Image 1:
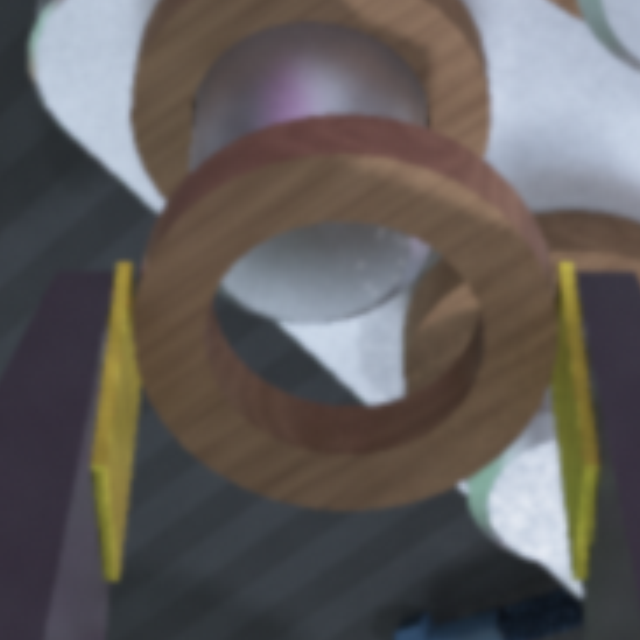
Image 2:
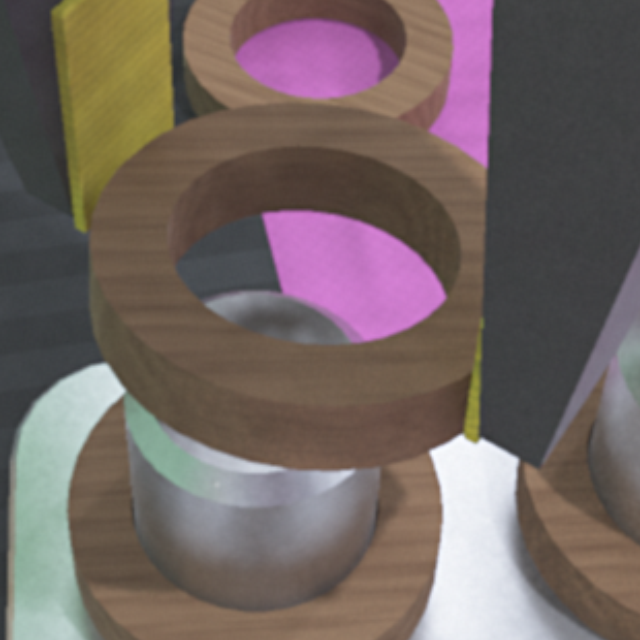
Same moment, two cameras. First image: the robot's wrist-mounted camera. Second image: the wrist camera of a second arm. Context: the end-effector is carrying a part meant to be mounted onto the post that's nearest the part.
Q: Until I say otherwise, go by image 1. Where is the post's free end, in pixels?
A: (308, 243)
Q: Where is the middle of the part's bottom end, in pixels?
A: (346, 296)
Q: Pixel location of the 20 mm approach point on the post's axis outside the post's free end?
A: (304, 392)
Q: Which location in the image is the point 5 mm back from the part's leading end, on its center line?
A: (345, 327)
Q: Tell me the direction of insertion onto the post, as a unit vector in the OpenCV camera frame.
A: [0.00, -0.66, 0.75]
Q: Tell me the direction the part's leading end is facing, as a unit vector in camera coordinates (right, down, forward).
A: [0.03, -0.55, 0.83]
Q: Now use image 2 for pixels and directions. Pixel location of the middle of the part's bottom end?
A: (306, 305)
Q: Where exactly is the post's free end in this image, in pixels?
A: (255, 379)
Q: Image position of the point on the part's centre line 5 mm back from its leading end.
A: (311, 260)
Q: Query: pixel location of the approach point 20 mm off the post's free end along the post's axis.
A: (255, 226)
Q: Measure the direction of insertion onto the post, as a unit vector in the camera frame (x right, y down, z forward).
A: [0.02, 0.70, 0.71]
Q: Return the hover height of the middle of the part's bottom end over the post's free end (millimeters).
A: 10.3 mm
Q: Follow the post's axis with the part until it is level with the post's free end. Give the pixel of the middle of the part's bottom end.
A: (304, 379)
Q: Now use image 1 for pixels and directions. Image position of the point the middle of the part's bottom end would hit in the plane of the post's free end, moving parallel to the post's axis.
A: (346, 222)
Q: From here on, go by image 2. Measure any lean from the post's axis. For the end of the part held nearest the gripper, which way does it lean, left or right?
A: right
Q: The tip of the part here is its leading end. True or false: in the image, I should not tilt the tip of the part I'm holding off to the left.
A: True
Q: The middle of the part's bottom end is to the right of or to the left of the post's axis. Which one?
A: Right
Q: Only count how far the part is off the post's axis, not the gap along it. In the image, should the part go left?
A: Yes
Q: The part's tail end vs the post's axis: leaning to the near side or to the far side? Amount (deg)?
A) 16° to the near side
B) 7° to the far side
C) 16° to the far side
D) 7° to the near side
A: B
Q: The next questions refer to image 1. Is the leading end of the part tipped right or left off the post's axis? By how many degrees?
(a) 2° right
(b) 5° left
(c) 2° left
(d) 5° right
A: a
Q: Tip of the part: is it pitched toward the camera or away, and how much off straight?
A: Away, 8°
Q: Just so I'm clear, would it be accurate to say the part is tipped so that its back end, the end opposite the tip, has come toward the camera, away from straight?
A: Yes
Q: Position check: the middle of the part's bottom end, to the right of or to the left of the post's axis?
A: Right
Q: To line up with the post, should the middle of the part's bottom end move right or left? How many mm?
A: Left, 3.5 mm
